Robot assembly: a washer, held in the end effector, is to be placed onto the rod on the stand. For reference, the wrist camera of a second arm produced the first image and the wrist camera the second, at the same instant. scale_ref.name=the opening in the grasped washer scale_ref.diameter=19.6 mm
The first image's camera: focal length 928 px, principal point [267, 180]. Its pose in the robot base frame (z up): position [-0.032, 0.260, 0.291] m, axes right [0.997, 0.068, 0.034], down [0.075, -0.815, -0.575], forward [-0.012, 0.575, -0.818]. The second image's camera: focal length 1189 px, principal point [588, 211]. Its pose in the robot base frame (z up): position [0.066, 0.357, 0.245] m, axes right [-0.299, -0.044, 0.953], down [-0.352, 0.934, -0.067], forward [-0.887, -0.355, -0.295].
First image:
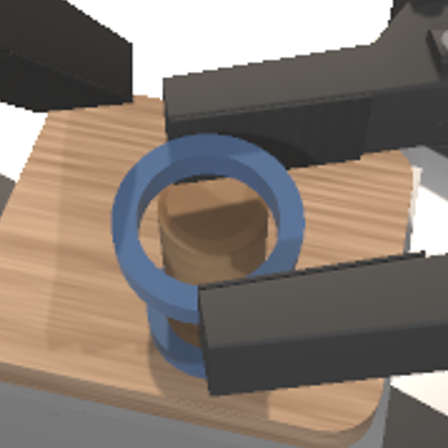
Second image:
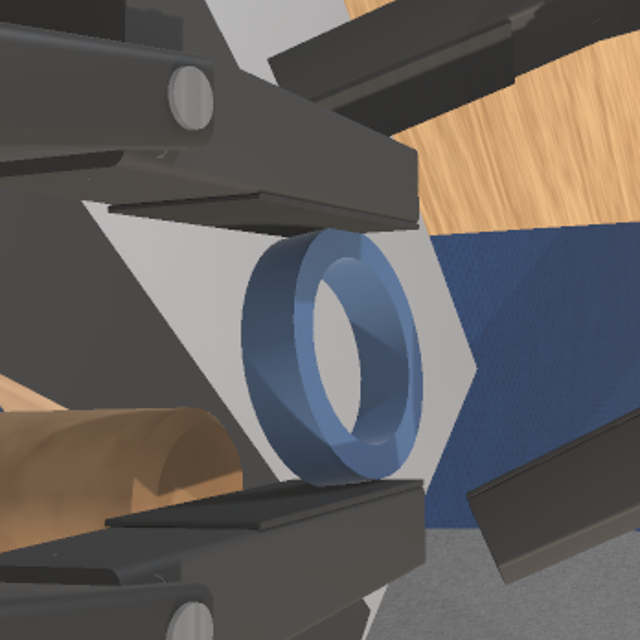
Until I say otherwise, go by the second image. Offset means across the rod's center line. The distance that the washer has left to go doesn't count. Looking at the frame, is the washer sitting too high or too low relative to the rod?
Too high
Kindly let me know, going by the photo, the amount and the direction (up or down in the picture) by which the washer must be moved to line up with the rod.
Down, 13.7 mm
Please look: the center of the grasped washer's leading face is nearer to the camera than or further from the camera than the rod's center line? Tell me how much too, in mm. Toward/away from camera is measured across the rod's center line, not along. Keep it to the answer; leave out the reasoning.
Further, 1.8 mm
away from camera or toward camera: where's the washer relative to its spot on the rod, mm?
away from camera, 1.8 mm
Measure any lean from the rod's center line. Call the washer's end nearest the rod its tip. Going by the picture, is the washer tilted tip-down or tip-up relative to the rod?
tip-down
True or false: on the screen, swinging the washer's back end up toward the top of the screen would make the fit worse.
True
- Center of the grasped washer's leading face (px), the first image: [208, 235]
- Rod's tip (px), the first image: [212, 200]
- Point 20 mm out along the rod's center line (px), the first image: [210, 122]
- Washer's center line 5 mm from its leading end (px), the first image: [208, 221]
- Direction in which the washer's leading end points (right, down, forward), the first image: [-0.06, 0.45, 0.89]
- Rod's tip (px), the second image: [202, 495]
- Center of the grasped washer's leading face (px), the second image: [313, 360]
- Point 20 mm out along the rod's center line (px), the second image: [375, 495]
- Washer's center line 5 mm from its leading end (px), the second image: [355, 351]
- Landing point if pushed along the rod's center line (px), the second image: [217, 363]
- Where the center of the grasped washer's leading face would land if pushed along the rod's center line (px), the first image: [209, 276]
